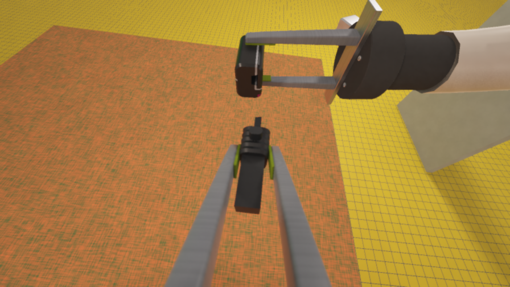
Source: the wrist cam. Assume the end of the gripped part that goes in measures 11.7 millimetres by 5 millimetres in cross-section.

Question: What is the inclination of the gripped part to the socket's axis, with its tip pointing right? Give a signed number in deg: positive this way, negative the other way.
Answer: 2

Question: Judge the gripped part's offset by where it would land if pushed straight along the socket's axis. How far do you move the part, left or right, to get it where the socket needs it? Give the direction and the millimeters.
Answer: 6.3 mm left

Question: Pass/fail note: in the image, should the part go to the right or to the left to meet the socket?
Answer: To the left

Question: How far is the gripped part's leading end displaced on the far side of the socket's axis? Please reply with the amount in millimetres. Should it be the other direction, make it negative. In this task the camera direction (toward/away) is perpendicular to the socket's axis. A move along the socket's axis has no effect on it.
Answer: -10.2

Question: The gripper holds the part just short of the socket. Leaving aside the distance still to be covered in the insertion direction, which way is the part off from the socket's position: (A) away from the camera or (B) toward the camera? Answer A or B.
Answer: B
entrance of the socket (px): (254, 80)
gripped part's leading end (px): (258, 120)
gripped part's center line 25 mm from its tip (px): (254, 147)
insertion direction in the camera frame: [0.07, -0.86, 0.50]
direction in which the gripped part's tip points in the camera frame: [0.11, -0.85, 0.51]
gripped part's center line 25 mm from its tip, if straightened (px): (256, 148)
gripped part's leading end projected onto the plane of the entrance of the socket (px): (261, 72)
